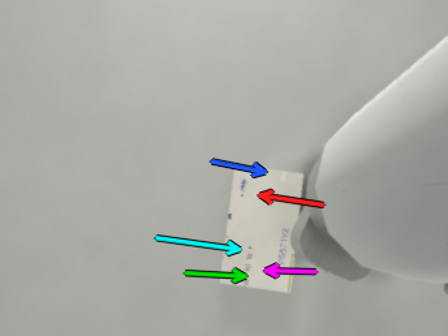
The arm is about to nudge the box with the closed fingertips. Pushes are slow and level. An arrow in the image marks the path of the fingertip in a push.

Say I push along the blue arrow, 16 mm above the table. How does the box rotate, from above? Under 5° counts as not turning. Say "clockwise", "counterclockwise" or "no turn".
clockwise

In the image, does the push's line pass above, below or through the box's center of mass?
Above it

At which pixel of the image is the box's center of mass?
[261, 227]

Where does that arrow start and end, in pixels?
From [212, 161] to [264, 172]
